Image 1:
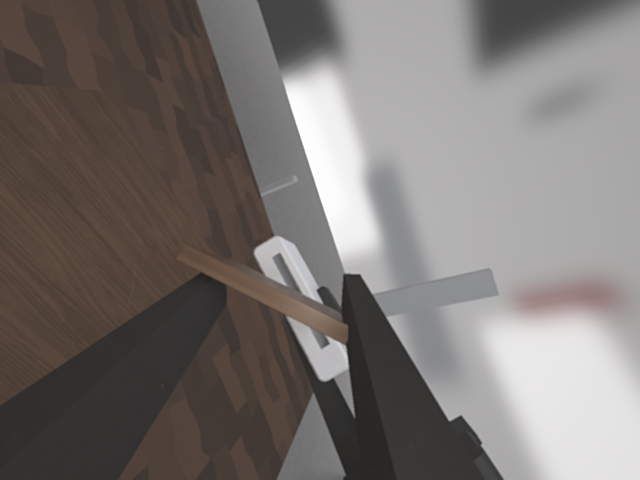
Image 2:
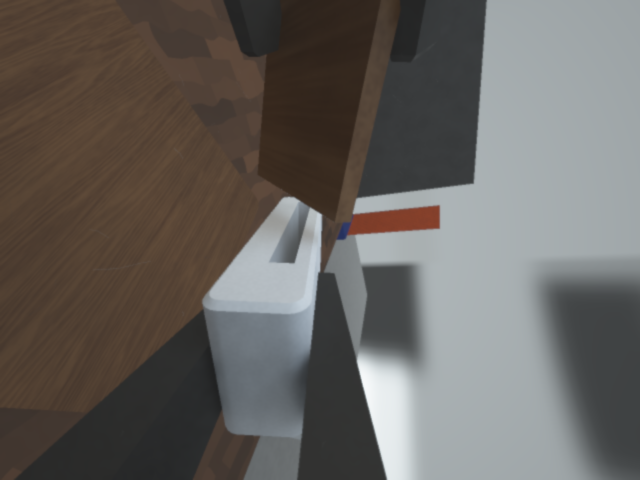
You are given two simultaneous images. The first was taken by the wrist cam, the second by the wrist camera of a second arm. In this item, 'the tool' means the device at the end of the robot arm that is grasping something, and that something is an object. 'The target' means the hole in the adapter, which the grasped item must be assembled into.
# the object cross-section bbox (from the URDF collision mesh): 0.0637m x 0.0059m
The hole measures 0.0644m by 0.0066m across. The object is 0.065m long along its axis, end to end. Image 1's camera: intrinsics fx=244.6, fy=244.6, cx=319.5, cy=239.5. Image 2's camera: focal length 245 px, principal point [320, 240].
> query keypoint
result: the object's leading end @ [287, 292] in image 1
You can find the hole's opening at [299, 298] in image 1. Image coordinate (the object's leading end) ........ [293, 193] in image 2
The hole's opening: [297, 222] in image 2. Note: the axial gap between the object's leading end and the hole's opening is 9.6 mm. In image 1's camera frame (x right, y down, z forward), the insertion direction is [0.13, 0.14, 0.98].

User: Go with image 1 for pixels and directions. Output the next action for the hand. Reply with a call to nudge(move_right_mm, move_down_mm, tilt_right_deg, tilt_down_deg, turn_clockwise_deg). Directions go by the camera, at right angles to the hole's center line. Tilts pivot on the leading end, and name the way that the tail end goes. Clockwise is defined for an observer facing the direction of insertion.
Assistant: nudge(5.3, 4.7, -7, 4, 34)
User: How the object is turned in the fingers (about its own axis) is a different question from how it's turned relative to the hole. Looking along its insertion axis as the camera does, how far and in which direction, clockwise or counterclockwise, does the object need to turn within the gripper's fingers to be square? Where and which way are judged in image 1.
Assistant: It needs to turn 24° counterclockwise in the fingers.
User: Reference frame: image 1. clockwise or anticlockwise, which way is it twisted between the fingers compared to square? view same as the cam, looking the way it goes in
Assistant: clockwise
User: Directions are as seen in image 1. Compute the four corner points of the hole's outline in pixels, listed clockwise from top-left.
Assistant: [271, 257], [280, 252], [330, 344], [321, 349]
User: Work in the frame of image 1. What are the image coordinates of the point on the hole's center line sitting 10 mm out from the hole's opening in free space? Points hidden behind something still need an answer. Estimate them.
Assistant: [296, 300]
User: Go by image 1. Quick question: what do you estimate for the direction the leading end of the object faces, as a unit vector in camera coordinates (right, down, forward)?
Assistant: [0.00, 0.21, 0.98]
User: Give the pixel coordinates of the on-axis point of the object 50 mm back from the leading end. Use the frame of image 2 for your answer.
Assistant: [314, 32]
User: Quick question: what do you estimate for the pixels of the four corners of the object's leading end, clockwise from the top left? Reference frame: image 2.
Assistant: [257, 174], [269, 175], [350, 222], [334, 223]
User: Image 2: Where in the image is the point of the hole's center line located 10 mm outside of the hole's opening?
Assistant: [296, 196]
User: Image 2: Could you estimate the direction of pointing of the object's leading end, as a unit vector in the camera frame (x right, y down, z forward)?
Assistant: [-0.17, 0.91, 0.38]
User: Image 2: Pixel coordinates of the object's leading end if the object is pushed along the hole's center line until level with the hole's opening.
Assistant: [293, 217]
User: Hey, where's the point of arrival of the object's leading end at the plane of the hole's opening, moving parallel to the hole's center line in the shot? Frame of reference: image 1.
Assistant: [291, 291]
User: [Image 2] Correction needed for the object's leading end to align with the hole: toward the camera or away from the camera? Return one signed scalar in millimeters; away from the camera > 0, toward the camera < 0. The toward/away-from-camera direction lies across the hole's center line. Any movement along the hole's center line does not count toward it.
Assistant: -6.9
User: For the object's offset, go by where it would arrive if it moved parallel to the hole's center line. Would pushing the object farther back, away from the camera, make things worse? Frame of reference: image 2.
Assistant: Yes
